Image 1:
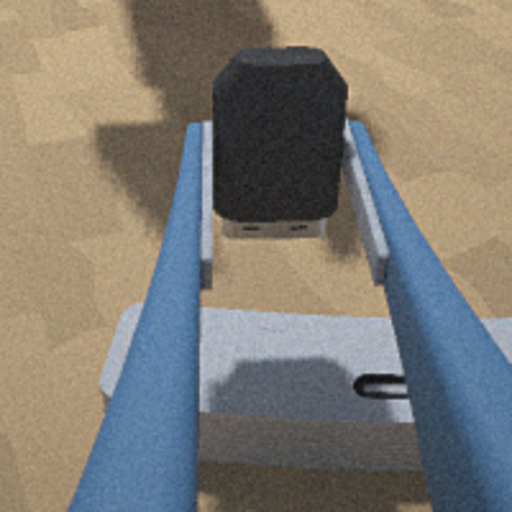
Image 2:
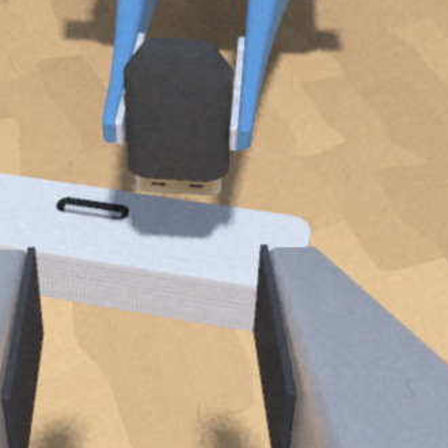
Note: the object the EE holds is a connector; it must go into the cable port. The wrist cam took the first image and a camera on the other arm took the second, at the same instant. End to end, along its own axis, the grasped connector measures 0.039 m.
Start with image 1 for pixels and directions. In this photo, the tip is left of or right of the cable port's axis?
Left
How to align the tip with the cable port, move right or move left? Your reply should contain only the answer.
Right
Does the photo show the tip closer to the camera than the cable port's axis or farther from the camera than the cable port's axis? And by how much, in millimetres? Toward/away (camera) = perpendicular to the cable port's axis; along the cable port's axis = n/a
Farther, 14.3 mm
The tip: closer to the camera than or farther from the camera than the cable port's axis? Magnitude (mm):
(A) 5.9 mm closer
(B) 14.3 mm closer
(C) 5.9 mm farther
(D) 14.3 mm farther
D
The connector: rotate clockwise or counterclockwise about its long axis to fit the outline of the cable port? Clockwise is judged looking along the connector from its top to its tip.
Clockwise
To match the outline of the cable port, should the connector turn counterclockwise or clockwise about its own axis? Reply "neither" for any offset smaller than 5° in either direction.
Clockwise
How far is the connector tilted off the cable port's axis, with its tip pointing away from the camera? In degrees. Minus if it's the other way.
0
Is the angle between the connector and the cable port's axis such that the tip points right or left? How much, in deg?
0°
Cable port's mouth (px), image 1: (406, 386)
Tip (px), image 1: (273, 230)
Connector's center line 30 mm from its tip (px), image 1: (279, 98)
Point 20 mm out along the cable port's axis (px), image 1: (422, 318)
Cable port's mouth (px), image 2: (92, 208)
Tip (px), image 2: (178, 186)
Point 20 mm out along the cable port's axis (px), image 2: (87, 151)
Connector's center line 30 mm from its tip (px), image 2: (178, 81)
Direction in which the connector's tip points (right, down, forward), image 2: [0.01, 0.76, 0.65]
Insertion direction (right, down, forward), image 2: [0.01, 0.76, 0.65]
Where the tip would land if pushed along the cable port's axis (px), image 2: (179, 264)
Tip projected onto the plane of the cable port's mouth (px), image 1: (268, 323)
